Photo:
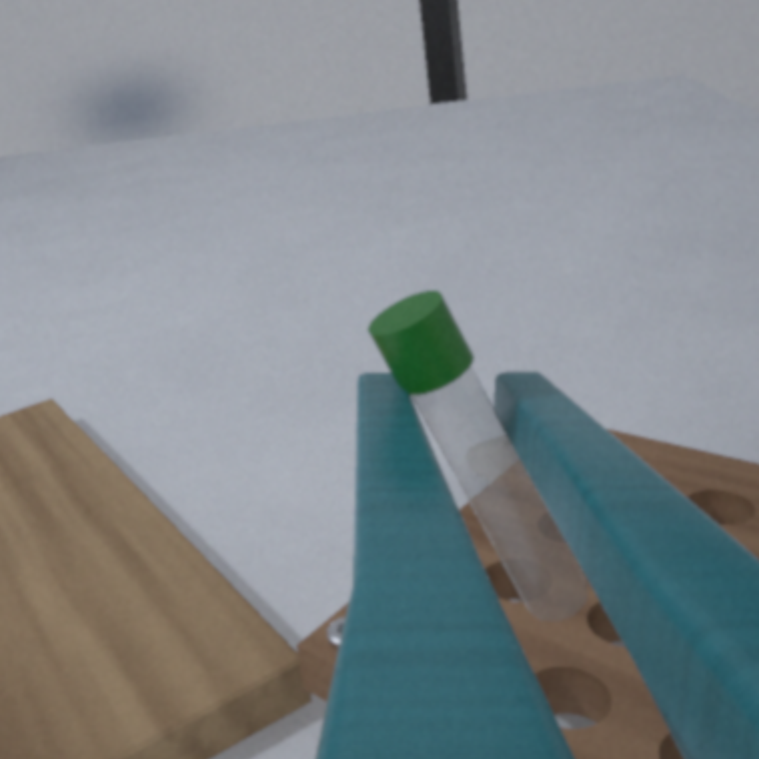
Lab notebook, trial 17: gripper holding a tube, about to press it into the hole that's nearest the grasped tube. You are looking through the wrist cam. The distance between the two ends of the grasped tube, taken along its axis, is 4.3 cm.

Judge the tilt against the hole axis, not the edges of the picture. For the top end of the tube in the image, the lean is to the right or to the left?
left
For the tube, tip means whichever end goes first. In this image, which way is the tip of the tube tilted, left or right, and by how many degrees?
Right, 20 degrees
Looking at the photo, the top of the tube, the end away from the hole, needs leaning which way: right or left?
right
